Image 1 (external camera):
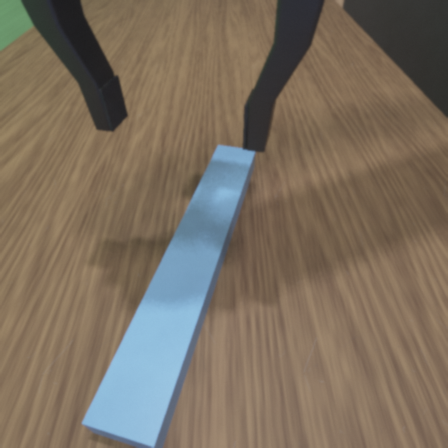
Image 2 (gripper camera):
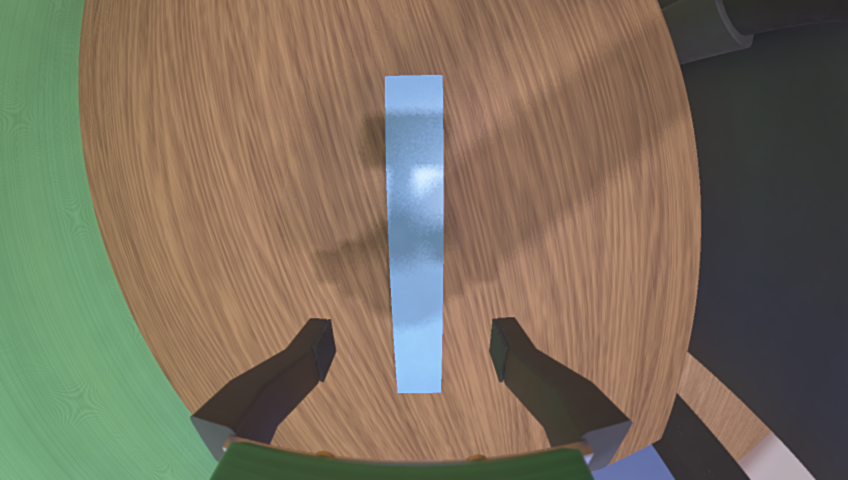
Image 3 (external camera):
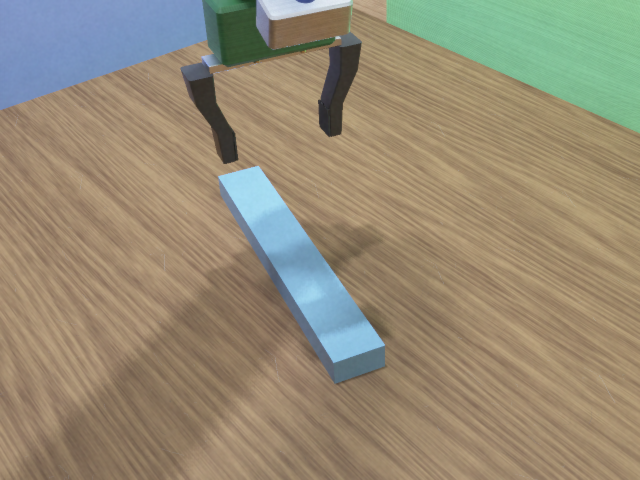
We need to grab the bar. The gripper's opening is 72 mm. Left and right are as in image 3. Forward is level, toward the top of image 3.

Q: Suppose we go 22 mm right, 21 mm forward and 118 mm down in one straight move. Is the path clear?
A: No
